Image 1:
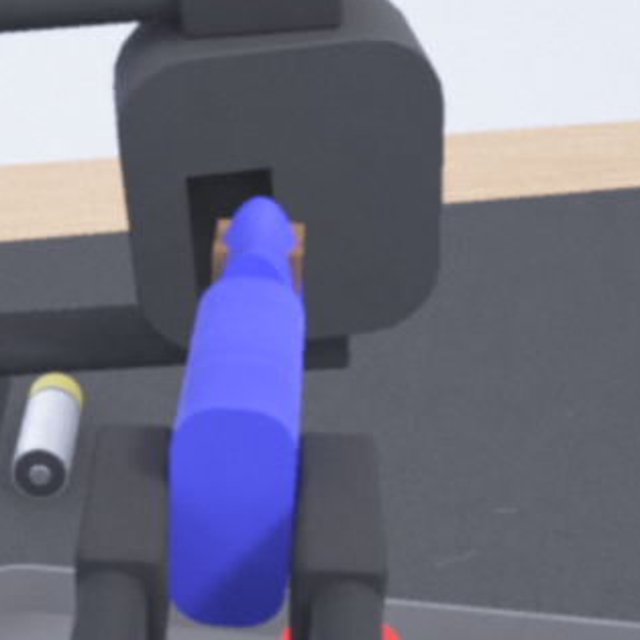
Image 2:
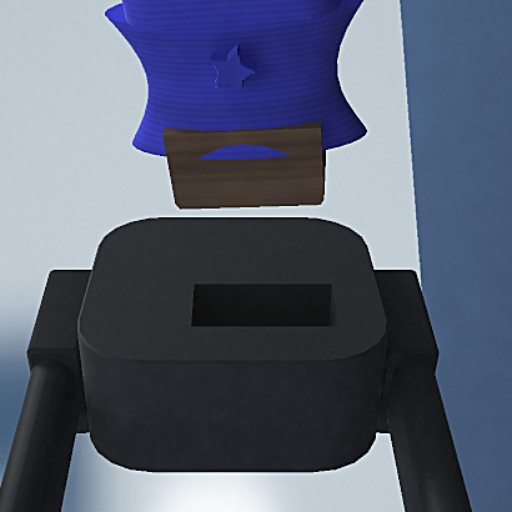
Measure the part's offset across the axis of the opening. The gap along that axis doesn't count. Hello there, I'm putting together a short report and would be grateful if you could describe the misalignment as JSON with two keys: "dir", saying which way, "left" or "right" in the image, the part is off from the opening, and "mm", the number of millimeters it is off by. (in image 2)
{"dir": "left", "mm": 1.6}

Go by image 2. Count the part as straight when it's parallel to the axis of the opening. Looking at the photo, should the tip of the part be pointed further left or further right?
It should be pointed further left.

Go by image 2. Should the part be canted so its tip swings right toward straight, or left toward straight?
Left

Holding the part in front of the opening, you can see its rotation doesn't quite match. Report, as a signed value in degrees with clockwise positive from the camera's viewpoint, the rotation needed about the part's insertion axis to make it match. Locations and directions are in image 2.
-6.4 degrees

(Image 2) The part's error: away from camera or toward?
Away from the camera.

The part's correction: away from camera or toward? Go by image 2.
Toward the camera.

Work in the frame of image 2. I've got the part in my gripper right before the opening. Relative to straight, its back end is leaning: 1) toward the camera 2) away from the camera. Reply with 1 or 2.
1

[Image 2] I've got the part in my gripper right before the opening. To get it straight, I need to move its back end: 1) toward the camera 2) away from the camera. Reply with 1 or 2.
2

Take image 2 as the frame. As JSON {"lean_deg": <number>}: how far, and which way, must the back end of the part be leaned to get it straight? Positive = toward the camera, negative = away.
{"lean_deg": -9.1}
